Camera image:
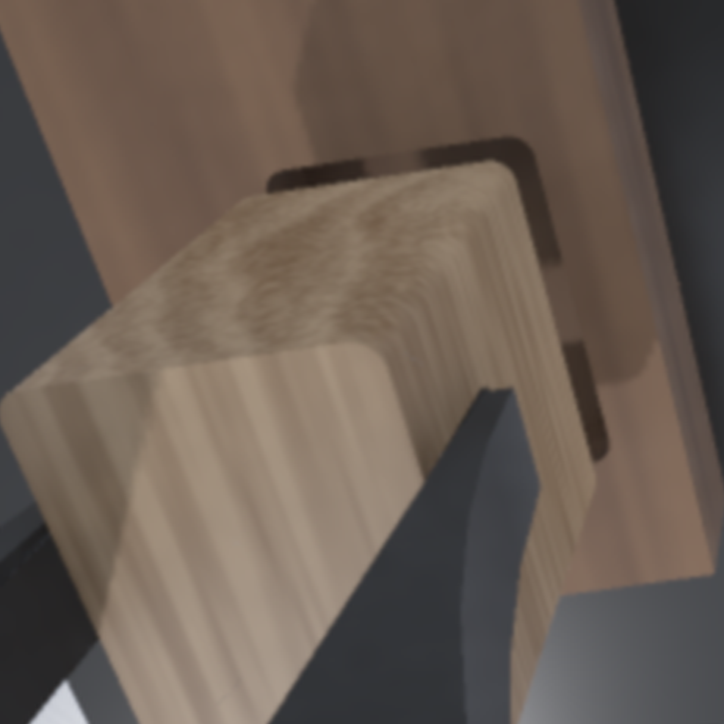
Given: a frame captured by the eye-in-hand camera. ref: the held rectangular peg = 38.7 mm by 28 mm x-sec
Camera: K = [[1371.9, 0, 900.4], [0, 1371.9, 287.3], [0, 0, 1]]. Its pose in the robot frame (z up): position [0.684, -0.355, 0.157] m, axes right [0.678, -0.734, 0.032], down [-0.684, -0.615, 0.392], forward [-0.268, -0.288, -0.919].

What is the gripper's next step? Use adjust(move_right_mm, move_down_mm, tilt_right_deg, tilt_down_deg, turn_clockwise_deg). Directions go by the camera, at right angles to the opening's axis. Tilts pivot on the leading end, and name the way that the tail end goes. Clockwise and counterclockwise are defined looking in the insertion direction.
adjust(0.0, 0.2, 0, 0, 0)

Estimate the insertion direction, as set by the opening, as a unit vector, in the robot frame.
[0.00, 0.00, -1.00]

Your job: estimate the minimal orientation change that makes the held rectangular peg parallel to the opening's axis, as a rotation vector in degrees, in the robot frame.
[0, 0, 0]
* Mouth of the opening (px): [445, 323]
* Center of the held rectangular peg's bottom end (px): [423, 355]
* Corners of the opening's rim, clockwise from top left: [258, 173], [529, 132], [614, 459], [370, 494]
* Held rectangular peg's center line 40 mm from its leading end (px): [274, 586]
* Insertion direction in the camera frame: [-0.03, -0.39, 0.92]
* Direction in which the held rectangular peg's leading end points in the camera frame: [-0.03, -0.40, 0.92]
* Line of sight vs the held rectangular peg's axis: 31°
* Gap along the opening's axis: 8 mm
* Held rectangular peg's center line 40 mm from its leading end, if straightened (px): [272, 585]
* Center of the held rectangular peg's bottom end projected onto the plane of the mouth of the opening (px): [445, 322]
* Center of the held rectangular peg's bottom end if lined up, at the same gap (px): [423, 356]
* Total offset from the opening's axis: 0 mm
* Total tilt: 0°
